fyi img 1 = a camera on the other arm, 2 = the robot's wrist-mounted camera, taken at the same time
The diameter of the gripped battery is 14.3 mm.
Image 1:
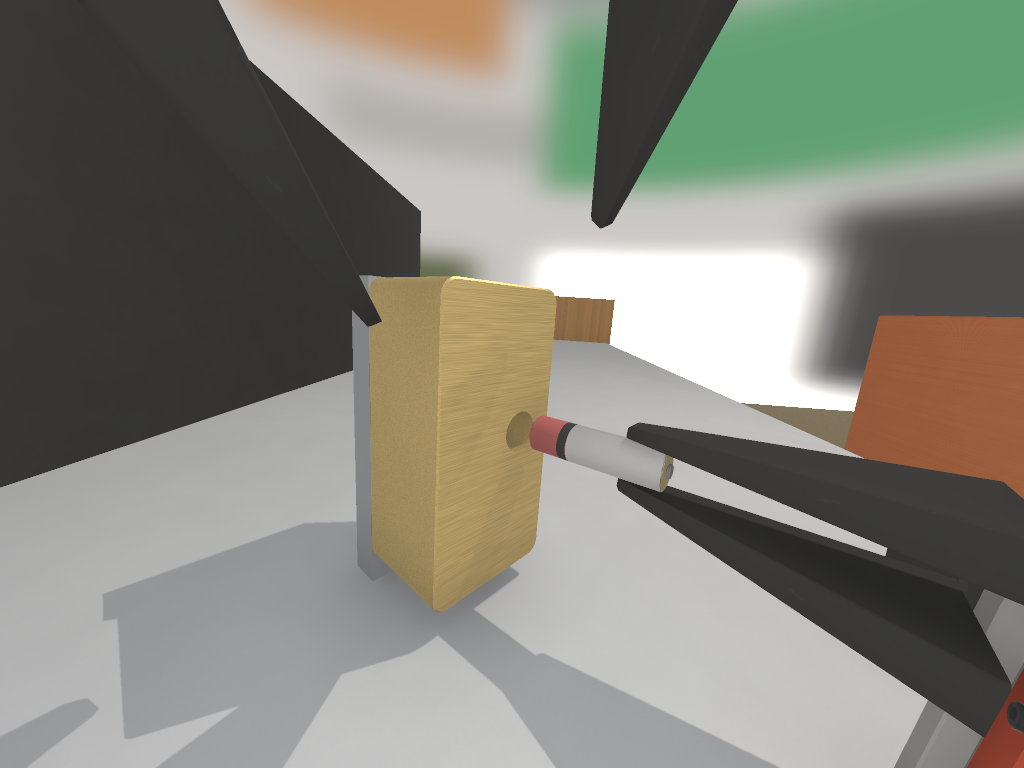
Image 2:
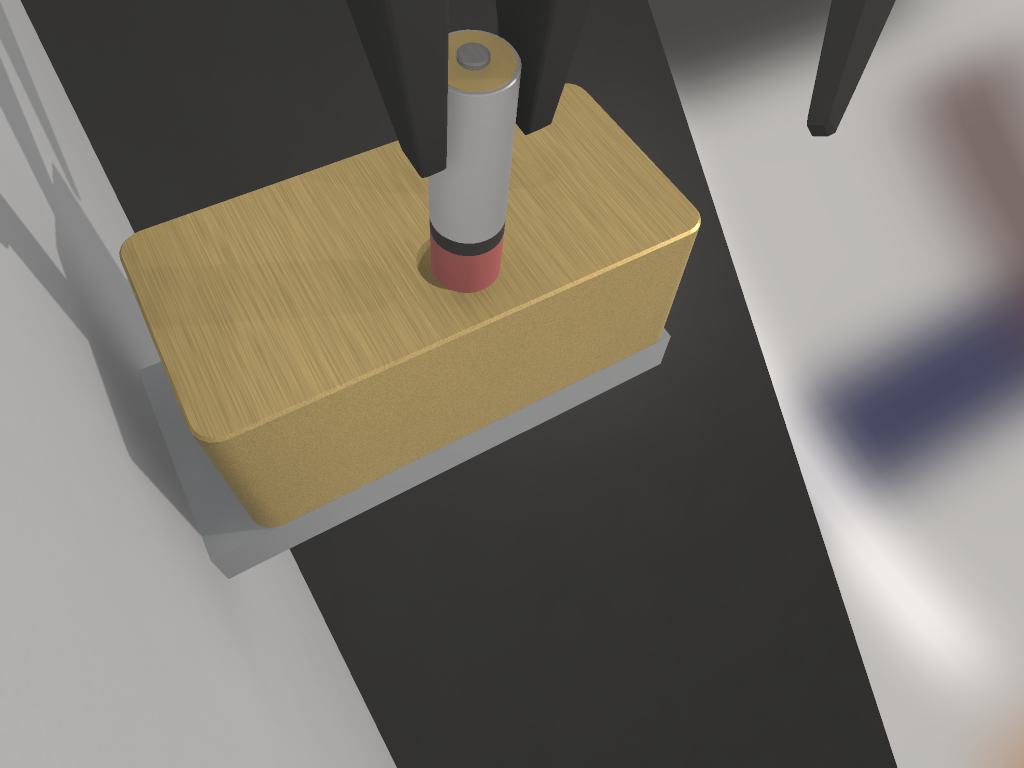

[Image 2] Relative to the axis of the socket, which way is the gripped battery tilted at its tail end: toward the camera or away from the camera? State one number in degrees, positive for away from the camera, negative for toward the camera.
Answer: -4
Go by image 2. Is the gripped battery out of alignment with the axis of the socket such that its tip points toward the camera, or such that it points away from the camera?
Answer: away
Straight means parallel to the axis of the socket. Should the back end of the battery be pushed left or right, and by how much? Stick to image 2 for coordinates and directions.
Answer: Left, 2°
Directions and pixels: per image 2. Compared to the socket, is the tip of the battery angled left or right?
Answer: Left.
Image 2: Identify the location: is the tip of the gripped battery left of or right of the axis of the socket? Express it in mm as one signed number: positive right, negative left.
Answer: 2.3
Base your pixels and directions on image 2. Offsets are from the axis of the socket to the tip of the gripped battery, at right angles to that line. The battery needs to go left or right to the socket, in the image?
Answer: Left
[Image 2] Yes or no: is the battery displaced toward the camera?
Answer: Yes
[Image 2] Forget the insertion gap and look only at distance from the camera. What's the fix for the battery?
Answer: Move it away from the camera.
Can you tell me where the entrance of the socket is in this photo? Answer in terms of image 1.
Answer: [520, 431]
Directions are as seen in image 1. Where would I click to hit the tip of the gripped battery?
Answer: [538, 432]
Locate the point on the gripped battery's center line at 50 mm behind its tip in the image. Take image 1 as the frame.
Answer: [667, 470]
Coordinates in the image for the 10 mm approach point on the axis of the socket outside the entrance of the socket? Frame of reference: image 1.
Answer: [539, 438]
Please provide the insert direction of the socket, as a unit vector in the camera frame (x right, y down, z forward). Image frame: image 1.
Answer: [-0.74, -0.18, 0.65]
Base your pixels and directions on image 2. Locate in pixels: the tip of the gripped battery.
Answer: [465, 265]
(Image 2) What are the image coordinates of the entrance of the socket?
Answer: [454, 260]
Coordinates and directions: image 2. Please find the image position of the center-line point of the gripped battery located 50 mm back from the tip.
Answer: [473, 60]
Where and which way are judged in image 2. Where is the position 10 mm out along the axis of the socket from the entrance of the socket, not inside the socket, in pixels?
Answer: [452, 227]
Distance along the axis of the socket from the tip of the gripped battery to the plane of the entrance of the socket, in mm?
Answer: 4.9 mm
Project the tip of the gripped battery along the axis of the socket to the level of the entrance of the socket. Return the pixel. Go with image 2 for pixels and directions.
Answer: [466, 280]
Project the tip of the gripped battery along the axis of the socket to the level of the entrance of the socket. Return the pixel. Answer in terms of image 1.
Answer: [529, 429]
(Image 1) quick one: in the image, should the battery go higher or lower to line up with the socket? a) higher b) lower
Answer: b
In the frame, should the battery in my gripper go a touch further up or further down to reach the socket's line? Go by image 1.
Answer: down
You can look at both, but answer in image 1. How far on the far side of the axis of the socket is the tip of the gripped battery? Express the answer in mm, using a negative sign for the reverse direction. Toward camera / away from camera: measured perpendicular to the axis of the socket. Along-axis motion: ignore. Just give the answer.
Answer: 5.7
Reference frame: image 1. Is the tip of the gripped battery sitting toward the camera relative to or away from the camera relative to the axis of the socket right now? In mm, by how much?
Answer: away, 5.7 mm
